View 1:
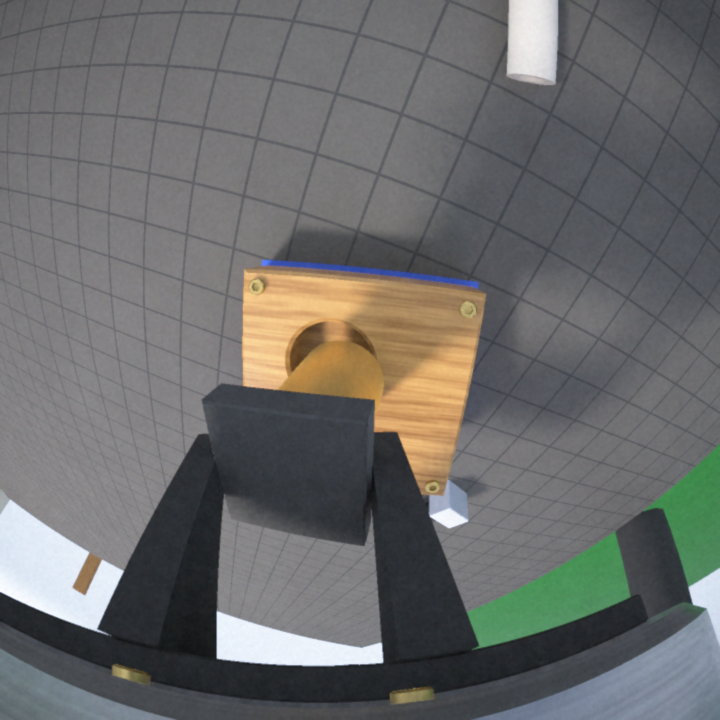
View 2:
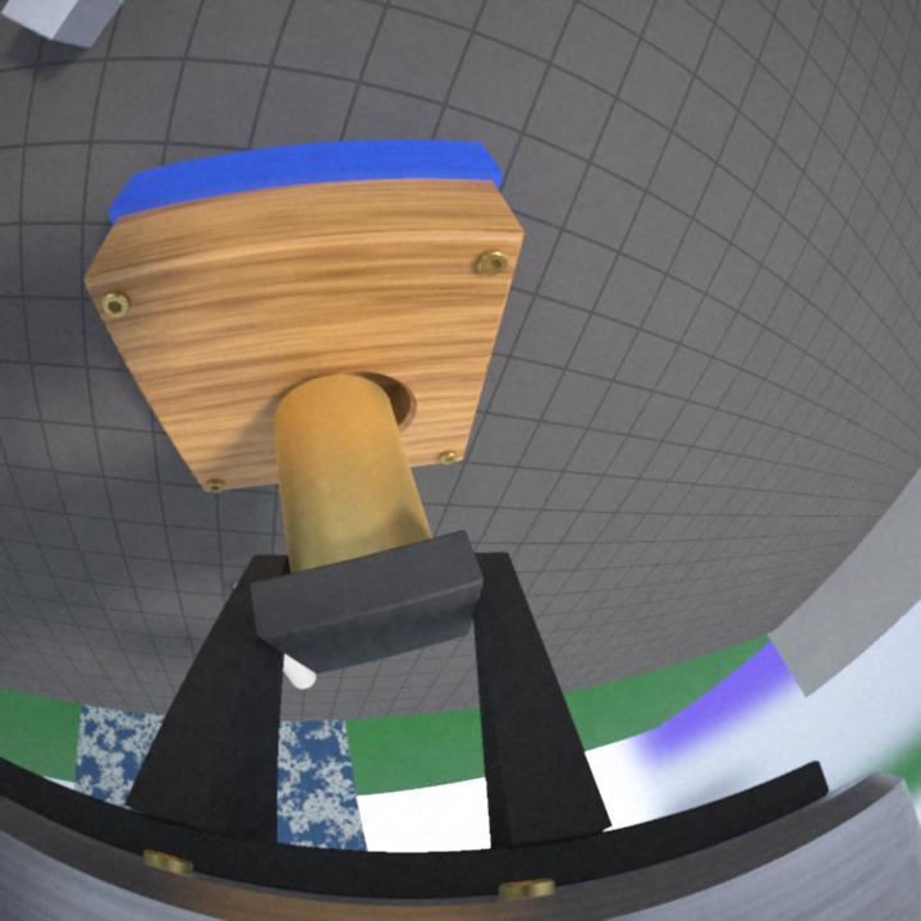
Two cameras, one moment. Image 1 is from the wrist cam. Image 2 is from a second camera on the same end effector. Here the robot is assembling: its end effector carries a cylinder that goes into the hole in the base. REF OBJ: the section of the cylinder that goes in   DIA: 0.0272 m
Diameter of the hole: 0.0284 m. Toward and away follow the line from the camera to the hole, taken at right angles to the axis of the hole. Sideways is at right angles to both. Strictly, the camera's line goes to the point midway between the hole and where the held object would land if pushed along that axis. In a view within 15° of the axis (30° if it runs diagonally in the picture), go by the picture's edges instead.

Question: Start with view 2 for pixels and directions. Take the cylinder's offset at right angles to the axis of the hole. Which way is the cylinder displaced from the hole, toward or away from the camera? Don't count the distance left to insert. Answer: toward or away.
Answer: toward
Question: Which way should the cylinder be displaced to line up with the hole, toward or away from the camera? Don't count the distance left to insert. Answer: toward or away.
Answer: away
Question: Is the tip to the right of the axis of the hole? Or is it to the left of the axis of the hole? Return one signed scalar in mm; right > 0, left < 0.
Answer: -4.9
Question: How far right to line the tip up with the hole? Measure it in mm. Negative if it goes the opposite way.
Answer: 4.9
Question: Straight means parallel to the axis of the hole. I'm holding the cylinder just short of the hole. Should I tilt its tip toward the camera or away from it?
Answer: Toward the camera.
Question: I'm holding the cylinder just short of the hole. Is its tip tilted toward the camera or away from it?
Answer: Away from the camera.
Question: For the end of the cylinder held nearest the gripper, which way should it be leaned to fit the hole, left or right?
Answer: left
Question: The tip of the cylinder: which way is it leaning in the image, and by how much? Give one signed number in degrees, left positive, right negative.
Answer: 4.6°
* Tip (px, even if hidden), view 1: (343, 378)
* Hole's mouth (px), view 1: (330, 364)
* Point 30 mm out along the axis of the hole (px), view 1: (309, 401)
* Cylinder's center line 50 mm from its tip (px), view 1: (288, 475)
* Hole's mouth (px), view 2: (352, 415)
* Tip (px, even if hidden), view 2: (331, 414)
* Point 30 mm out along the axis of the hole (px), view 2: (368, 533)
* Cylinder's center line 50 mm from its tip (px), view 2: (380, 627)
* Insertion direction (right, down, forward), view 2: [-0.22, -0.85, 0.48]
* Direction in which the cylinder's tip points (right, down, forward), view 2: [-0.31, -0.79, 0.53]
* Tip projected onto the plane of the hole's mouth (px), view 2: (331, 408)
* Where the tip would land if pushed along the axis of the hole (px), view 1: (343, 376)
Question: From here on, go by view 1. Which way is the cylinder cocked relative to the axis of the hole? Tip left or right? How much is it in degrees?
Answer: Right, 2.7°
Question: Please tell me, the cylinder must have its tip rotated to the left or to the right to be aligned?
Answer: To the left.
